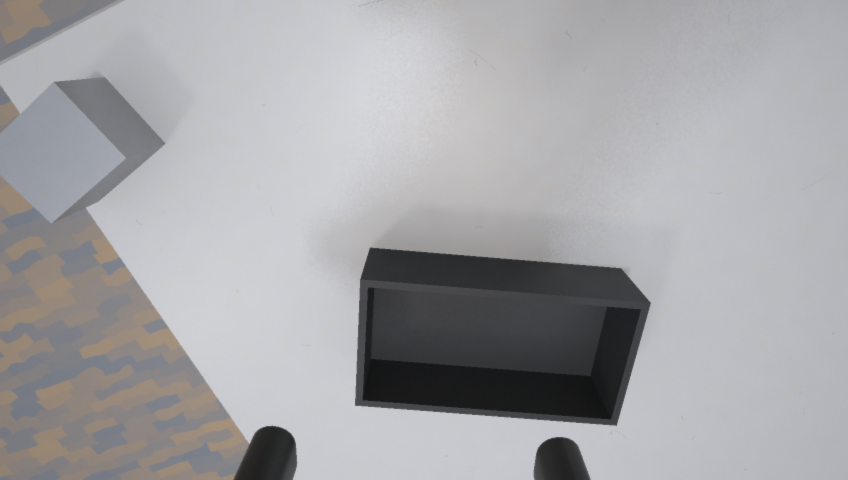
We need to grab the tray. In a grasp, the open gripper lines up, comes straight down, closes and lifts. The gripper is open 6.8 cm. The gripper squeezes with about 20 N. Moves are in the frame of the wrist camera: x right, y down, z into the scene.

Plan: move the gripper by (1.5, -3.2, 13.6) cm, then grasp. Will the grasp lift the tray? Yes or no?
No

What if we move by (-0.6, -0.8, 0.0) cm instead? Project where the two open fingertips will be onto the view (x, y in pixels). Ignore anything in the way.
(277, 423) and (514, 433)

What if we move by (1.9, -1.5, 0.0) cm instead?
(363, 397) and (599, 406)

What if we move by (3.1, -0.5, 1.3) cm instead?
(407, 418) and (623, 426)
